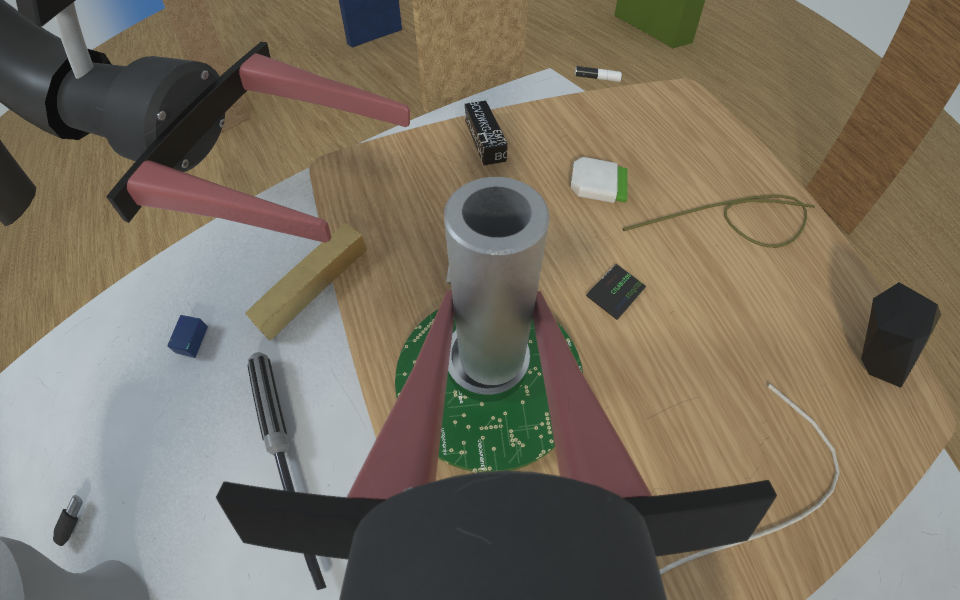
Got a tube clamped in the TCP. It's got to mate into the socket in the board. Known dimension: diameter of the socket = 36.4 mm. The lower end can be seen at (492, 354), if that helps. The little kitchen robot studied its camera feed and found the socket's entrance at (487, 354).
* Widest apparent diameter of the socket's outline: 72 px
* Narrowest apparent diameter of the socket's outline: 65 px
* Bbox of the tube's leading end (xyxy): [459, 326, 524, 385]
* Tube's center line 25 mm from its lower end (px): (492, 331)
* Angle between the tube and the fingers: 59.0°
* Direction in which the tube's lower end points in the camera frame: [0.01, 0.52, 0.85]
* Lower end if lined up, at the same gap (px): (487, 351)
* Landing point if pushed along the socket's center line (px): (492, 357)
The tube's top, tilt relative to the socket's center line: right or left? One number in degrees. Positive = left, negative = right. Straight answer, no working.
0.2
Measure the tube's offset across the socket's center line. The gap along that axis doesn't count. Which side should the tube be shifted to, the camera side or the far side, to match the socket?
The far side, 1.6 mm.
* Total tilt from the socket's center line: 0.4°
